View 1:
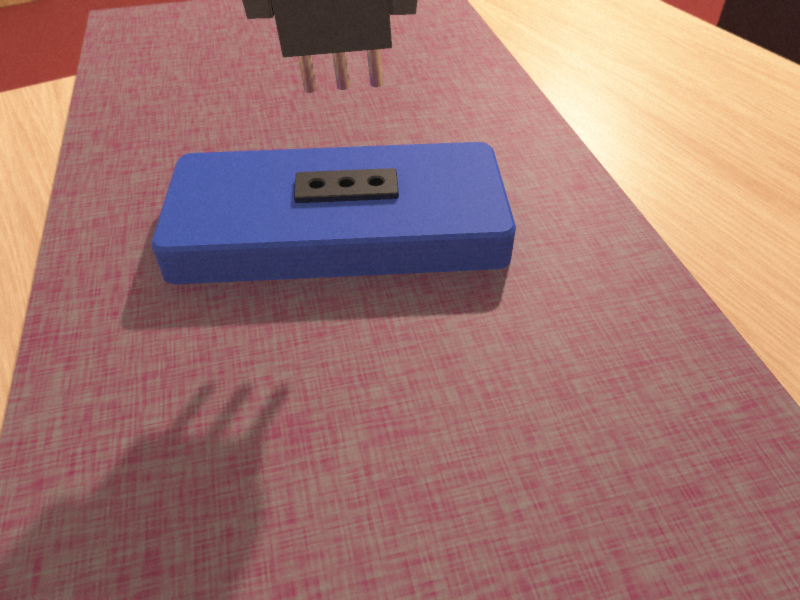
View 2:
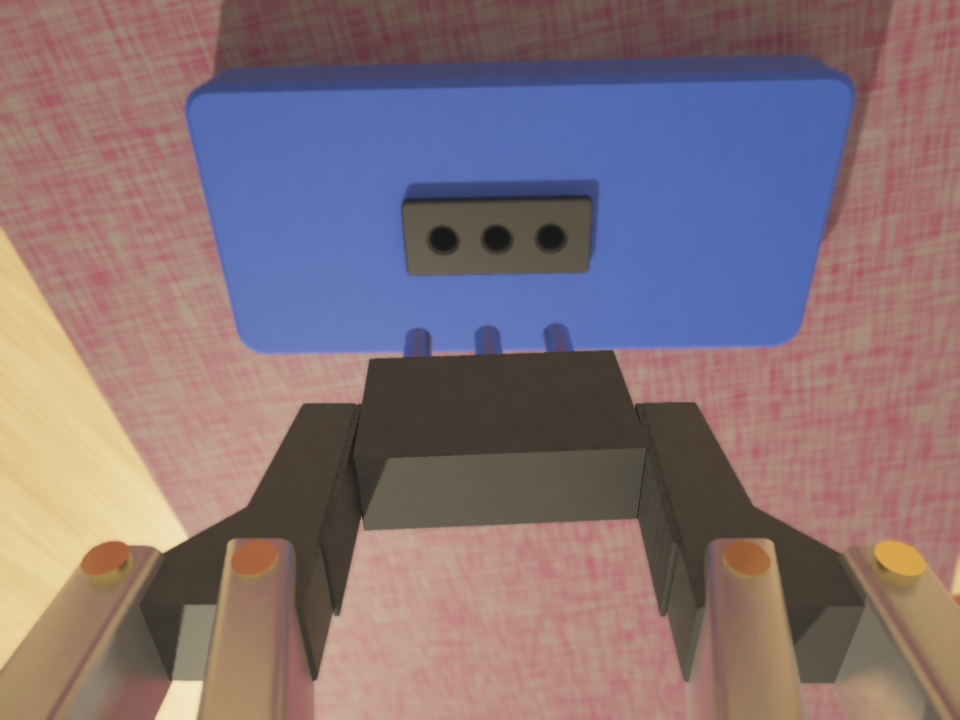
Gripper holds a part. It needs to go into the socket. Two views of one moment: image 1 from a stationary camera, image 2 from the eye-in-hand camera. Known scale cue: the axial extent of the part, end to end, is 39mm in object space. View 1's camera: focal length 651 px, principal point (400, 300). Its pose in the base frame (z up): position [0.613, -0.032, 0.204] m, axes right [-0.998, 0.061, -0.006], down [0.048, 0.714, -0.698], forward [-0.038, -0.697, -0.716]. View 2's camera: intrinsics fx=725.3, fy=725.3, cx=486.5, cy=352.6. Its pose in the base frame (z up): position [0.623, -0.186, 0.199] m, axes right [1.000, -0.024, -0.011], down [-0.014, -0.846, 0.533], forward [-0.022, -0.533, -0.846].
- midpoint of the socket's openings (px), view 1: (346, 182)
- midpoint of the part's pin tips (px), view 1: (343, 86)
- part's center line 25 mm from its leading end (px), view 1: (334, 17)
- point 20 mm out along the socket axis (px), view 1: (342, 138)
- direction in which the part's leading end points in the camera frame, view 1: [0.07, 0.70, 0.72]
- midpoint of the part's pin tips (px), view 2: (487, 336)
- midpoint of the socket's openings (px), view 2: (497, 239)
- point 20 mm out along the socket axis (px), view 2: (497, 279)
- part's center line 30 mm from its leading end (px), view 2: (497, 447)
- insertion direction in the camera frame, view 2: [0.01, -0.53, 0.85]
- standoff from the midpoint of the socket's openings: 40.9 mm
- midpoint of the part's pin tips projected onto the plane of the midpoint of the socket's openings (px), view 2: (489, 242)
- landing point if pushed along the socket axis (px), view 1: (350, 180)
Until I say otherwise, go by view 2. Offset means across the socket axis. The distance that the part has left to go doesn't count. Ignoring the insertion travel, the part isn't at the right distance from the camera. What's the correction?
Bring it closer to the camera.
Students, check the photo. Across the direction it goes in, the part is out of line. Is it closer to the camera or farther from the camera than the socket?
Farther
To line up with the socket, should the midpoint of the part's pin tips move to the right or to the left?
right
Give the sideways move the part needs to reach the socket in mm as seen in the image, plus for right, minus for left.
+1.7 mm
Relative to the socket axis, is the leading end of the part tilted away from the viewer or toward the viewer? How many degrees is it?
toward, 0.1 degrees
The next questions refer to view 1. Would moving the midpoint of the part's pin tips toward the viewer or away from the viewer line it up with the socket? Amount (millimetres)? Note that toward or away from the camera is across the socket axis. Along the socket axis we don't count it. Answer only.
toward, 0.6 mm
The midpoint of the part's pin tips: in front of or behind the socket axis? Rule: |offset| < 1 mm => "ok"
ok
